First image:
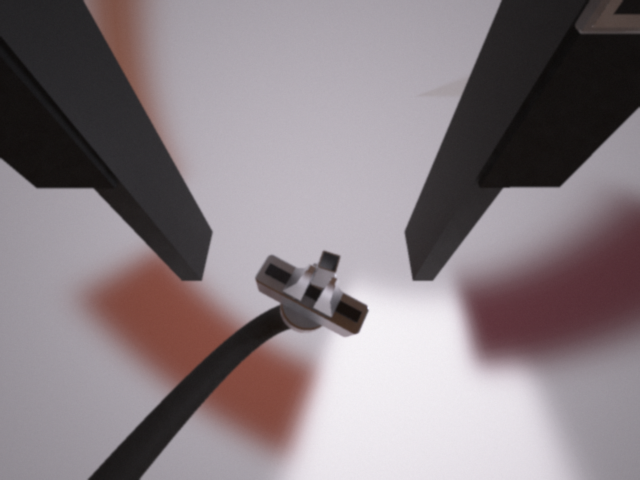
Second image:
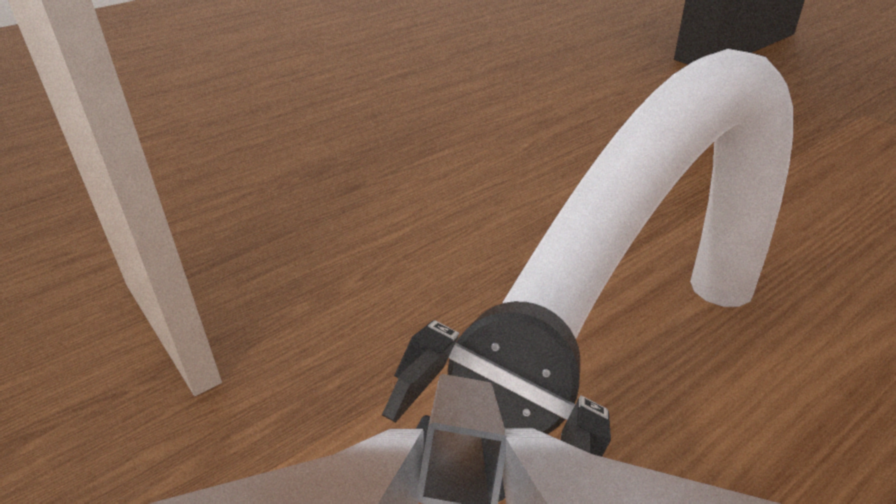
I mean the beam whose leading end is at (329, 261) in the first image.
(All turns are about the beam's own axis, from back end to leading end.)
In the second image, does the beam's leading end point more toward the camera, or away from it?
Away
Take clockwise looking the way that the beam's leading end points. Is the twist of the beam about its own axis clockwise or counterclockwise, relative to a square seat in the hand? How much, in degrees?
Clockwise, 10°
